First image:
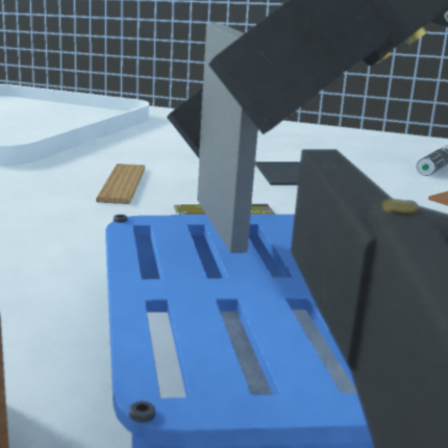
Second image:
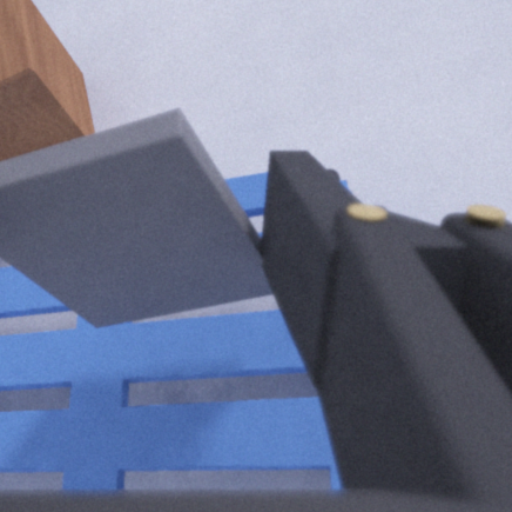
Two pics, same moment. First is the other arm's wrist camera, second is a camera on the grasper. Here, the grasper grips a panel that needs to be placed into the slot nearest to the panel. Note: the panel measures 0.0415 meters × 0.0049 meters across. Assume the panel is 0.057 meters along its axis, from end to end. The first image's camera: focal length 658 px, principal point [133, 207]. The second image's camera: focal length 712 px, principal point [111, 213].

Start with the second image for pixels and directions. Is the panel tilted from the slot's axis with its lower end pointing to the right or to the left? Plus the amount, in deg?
right, 2.0°
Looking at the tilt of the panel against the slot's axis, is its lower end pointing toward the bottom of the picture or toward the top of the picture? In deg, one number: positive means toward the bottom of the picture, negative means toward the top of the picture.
0.0
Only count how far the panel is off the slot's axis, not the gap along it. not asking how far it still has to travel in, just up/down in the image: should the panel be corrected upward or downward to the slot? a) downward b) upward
b
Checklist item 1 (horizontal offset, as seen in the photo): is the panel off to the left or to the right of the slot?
Left
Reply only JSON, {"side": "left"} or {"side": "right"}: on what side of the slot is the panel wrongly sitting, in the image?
{"side": "left"}
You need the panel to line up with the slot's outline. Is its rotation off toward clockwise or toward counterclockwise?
It's off toward counterclockwise.
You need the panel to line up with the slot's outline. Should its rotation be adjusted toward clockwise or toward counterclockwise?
It should be adjusted toward clockwise.
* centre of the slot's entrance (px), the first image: [206, 248]
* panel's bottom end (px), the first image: [219, 224]
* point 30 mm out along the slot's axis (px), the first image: [210, 156]
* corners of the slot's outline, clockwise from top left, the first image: [187, 224], [204, 224], [228, 277], [207, 278]
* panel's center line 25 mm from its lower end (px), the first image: [225, 145]
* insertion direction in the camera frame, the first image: [-0.01, 0.94, 0.33]
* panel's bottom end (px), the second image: [185, 300]
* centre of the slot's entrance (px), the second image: [215, 302]
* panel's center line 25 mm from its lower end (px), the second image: [136, 251]
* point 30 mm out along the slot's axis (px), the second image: [169, 243]
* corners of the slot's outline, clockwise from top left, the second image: [127, 298], [313, 278], [315, 305], [125, 323]
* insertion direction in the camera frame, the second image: [0.40, 0.46, 0.79]
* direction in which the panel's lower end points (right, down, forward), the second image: [0.43, 0.46, 0.78]
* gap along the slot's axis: 0.0097 m
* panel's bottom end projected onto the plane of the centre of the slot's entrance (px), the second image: [199, 317]
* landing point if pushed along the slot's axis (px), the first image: [218, 253]
